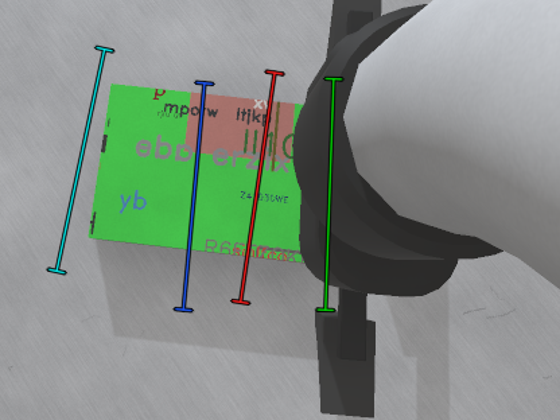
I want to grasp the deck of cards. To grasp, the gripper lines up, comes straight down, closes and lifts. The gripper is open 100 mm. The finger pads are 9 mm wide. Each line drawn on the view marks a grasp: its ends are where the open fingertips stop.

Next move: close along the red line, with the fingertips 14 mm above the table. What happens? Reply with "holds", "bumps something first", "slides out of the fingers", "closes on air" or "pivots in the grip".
holds
